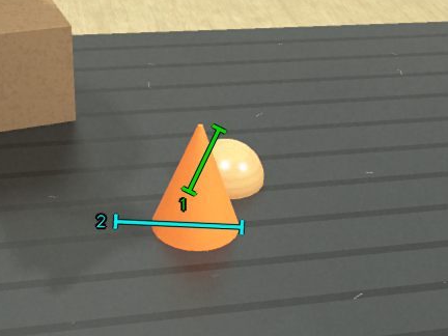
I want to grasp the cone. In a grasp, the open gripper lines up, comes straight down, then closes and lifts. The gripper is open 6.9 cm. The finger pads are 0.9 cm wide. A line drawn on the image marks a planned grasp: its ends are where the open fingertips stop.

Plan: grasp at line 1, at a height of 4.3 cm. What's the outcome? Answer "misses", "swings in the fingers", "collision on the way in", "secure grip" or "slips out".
secure grip
